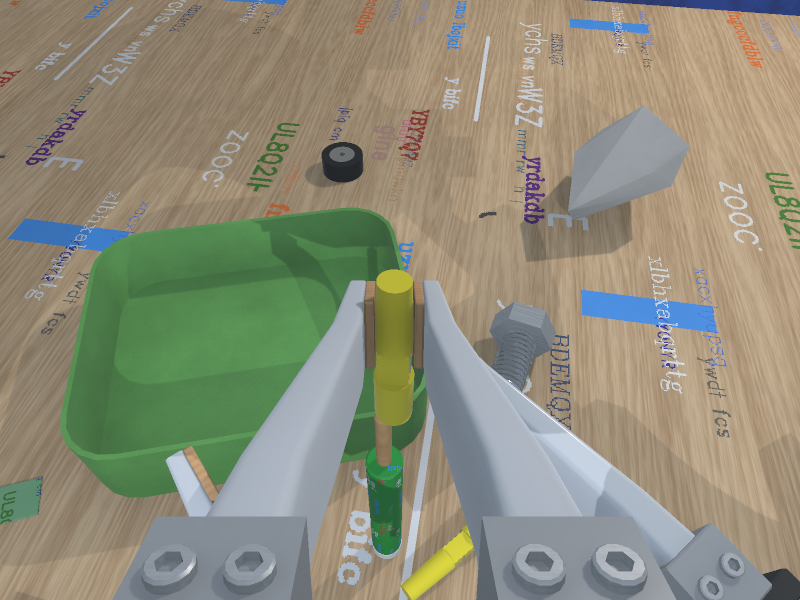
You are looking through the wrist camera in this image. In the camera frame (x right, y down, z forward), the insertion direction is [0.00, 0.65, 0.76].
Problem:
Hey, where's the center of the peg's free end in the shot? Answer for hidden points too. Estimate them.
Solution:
[383, 414]
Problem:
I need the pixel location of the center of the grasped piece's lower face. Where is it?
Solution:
[393, 409]
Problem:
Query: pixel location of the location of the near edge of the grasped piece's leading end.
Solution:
[394, 426]
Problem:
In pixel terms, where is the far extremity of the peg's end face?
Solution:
[382, 410]
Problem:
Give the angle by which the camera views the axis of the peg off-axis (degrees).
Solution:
29
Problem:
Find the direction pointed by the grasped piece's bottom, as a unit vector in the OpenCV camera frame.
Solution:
[0.00, 0.67, 0.75]
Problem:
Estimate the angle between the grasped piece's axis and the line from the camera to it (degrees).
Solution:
31
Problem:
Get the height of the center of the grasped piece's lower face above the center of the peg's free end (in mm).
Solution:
7.3
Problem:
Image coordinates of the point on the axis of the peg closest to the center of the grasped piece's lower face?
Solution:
[382, 402]
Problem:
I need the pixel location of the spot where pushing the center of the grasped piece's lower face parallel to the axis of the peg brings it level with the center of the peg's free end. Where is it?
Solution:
[393, 421]
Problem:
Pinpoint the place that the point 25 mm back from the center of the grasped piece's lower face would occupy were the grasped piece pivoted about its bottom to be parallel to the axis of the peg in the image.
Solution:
[393, 362]
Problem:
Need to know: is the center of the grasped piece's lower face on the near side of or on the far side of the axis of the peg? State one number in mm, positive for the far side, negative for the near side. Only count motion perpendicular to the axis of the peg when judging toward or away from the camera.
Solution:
-2.5
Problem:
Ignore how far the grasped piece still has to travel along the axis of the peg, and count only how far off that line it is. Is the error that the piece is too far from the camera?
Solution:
No
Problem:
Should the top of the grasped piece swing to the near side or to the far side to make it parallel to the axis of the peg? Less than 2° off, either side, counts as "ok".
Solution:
ok
